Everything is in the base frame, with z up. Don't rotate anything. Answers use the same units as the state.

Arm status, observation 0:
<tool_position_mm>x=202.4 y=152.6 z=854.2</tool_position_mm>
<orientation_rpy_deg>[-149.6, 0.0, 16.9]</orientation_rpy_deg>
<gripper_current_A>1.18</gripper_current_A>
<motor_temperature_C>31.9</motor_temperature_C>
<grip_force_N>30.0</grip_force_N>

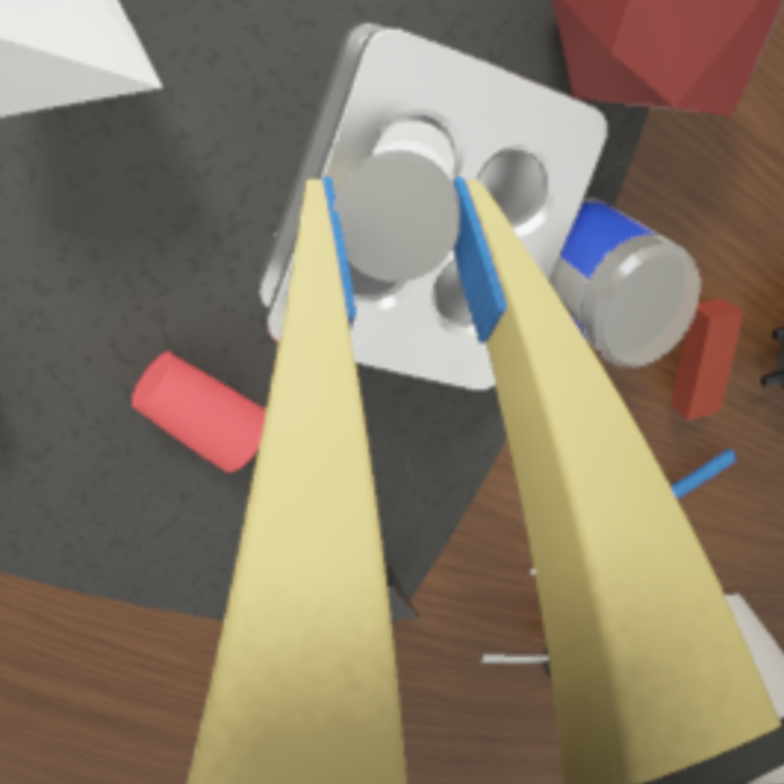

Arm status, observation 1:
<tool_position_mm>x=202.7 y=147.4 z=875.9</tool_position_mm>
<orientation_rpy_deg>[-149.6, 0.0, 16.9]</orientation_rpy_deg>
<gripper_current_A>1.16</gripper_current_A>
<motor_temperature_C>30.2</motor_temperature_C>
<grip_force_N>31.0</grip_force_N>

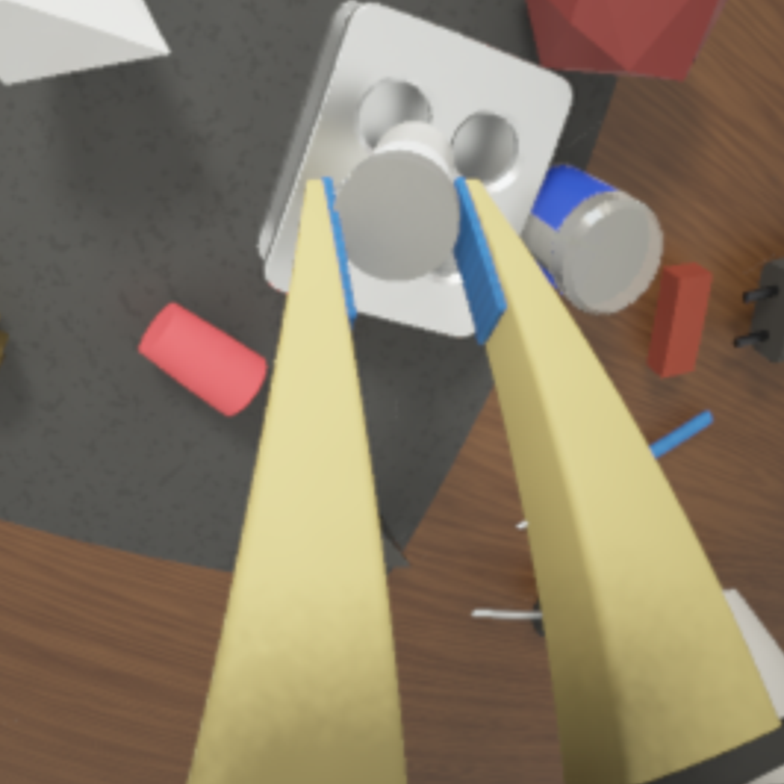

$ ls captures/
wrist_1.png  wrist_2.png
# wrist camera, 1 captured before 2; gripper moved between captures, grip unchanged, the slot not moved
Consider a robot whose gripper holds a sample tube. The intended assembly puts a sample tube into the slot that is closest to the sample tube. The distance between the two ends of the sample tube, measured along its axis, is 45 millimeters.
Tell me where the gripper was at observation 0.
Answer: x=202.4 y=152.6 z=854.2

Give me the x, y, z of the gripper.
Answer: x=202.7 y=147.4 z=875.9

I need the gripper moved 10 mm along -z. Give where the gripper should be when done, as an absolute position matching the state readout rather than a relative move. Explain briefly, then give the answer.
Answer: Now at x=202.7 y=147.4 z=875.9
Move by x=0.0 y=0.0 z=-10.0
x: 202.7 + 0.0 = 202.7
y: 147.4 + 0.0 = 147.4
z: 875.9 - 10.0 = 865.9
Answer: x=202.7 y=147.4 z=865.9
